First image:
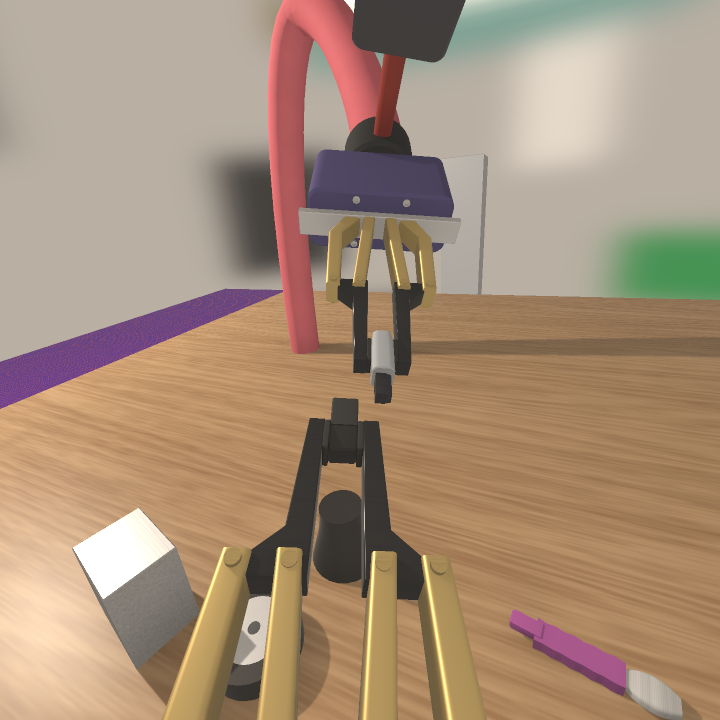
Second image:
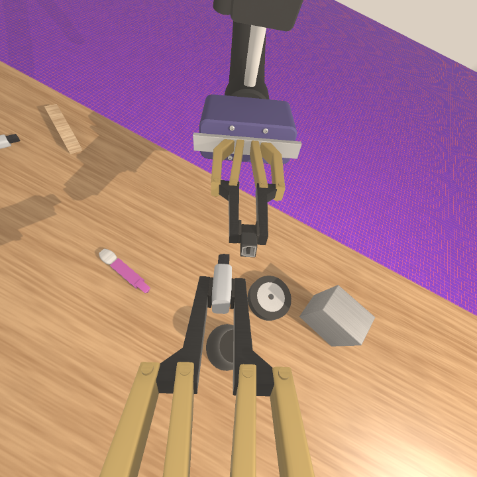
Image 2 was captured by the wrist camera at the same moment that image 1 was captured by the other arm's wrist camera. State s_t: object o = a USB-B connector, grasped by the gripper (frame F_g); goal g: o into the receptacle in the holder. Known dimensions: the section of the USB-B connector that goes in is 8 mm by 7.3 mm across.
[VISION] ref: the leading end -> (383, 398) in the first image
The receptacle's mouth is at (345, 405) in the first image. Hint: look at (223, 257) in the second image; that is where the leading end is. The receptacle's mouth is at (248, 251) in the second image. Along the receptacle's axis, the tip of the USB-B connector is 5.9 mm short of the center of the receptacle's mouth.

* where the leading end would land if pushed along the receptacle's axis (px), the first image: (383, 409)
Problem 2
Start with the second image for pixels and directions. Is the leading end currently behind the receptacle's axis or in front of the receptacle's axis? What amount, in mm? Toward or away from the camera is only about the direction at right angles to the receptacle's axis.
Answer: 0.3 mm behind
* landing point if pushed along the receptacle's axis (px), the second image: (224, 251)
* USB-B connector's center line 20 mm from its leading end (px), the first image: (382, 365)
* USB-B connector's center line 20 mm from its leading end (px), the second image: (222, 281)
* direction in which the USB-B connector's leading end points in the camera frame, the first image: [-0.02, 0.71, -0.70]
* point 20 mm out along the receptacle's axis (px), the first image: (347, 370)
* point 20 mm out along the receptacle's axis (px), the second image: (249, 273)
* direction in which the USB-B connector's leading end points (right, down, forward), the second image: [0.00, -0.63, 0.77]
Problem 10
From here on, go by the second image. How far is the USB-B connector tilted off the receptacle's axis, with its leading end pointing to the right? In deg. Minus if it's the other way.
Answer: 0
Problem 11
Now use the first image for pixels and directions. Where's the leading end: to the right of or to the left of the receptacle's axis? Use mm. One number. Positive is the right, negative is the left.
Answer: 16.7
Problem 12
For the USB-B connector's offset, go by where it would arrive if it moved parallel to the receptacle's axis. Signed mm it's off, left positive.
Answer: -16.7 mm
